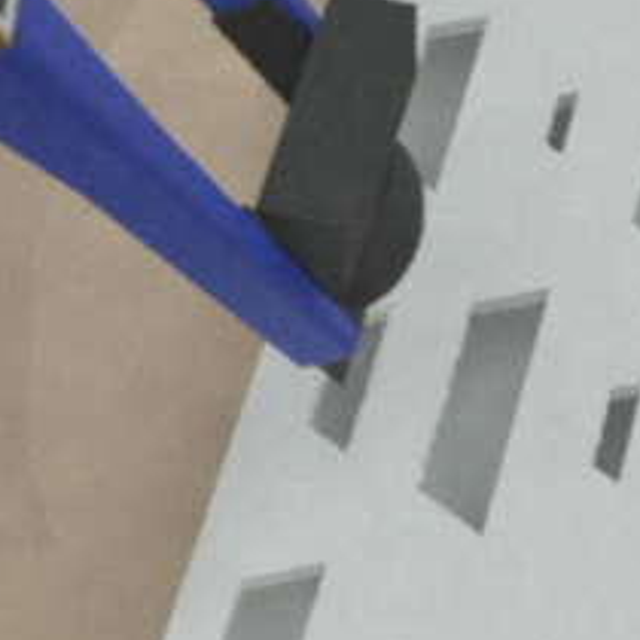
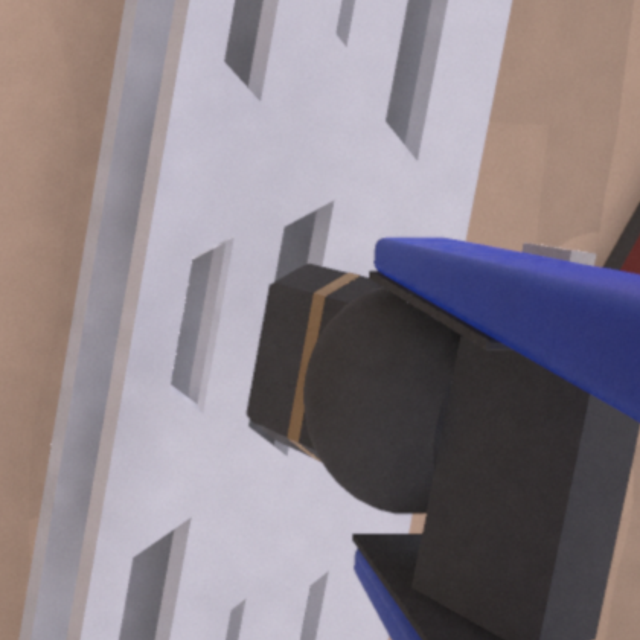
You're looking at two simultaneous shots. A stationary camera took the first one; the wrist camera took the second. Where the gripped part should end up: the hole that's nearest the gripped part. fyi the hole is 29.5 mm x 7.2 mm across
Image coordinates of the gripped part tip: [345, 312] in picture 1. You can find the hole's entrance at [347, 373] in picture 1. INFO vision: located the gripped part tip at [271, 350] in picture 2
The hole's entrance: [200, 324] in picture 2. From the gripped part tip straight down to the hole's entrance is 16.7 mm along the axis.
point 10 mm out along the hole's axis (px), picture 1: [346, 337]
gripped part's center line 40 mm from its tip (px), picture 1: [339, 147]
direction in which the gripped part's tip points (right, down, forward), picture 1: [-0.02, 0.49, 0.87]
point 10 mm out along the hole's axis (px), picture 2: [241, 339]
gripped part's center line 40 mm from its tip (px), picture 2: [520, 439]
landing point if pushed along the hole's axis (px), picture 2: [200, 324]
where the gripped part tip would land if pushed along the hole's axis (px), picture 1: [347, 373]

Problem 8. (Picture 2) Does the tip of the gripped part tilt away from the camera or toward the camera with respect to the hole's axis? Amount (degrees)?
0°

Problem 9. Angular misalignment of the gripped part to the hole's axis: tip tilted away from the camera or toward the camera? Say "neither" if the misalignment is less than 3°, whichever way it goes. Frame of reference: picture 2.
neither

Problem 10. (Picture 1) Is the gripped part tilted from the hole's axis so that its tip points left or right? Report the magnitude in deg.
0°
